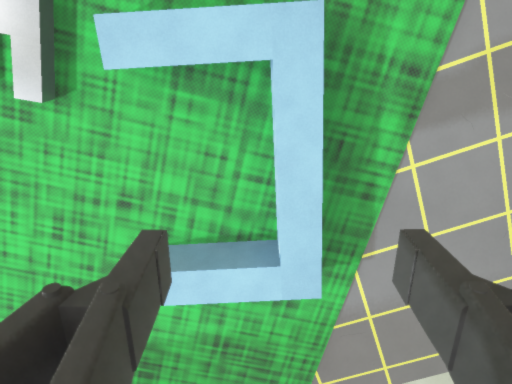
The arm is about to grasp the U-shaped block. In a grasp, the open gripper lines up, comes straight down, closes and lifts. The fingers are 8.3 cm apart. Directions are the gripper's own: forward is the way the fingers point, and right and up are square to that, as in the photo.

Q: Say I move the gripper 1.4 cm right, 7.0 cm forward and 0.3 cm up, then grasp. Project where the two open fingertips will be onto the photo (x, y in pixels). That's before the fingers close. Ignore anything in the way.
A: [222, 182] and [377, 181]

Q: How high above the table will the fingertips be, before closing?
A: 3.3 cm

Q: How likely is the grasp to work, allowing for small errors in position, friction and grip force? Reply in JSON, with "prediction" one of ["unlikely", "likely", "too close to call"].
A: {"prediction": "too close to call"}
